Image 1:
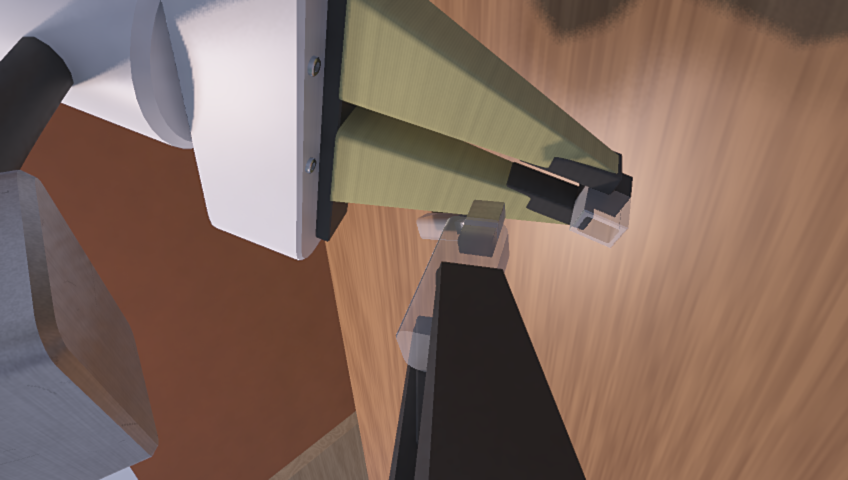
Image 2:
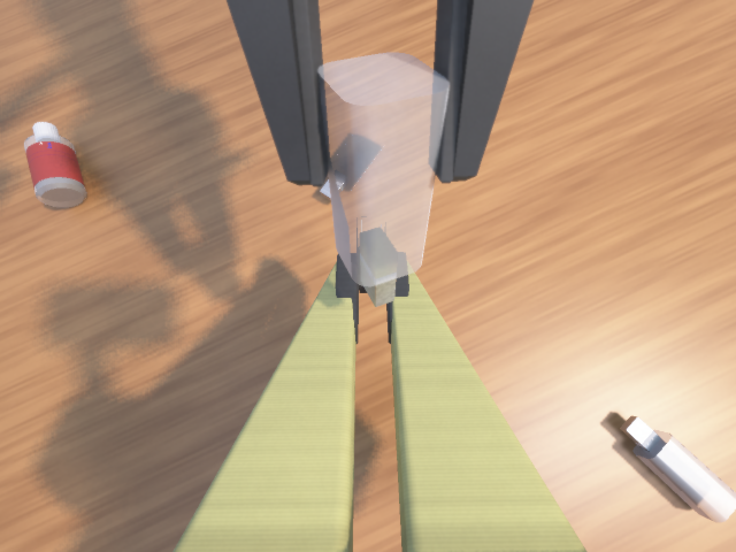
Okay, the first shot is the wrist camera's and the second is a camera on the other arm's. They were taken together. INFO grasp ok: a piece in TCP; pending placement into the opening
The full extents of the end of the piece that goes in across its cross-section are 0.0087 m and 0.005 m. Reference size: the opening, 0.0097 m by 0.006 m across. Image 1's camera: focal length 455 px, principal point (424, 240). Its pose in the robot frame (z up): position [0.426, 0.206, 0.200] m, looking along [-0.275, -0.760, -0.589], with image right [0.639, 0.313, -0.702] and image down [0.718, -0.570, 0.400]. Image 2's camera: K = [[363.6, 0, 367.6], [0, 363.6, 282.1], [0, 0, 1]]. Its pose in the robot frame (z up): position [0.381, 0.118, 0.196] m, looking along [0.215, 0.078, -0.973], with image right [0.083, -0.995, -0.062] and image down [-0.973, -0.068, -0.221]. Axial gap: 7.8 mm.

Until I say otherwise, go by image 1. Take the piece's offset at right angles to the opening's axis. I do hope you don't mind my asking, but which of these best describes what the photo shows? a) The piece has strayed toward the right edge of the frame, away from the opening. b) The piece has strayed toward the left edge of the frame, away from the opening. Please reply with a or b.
b
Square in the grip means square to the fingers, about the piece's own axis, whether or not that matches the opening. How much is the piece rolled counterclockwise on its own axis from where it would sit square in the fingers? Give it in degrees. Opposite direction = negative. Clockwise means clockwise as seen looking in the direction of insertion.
23
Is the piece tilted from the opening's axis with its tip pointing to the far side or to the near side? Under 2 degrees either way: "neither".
neither
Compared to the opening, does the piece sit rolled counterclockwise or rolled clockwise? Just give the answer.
Counterclockwise
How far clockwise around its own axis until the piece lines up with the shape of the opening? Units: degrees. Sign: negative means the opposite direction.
23
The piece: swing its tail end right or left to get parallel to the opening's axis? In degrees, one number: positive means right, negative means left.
-1
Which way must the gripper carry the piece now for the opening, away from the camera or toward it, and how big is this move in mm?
Away from the camera, 5.3 mm.
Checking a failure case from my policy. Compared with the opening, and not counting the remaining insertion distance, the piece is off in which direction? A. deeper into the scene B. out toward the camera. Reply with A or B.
B
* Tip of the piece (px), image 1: (489, 207)
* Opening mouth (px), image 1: (597, 230)
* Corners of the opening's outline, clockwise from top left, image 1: (586, 215), (620, 230), (608, 243), (576, 229)
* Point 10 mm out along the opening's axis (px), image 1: (593, 255)
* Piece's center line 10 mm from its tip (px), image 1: (480, 232)
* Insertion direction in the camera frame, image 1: [0.35, -0.67, 0.65]
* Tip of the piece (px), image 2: (377, 291)
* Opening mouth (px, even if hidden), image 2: (371, 229)
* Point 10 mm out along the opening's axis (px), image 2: (370, 203)
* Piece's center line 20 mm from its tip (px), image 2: (378, 227)
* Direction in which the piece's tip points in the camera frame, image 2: [0.01, 0.64, 0.76]
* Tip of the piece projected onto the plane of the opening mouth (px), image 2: (377, 310)
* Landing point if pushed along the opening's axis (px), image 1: (496, 190)
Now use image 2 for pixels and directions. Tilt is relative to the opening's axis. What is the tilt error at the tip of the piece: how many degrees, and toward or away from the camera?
2° toward the camera
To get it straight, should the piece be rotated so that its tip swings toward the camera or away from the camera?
Away from the camera
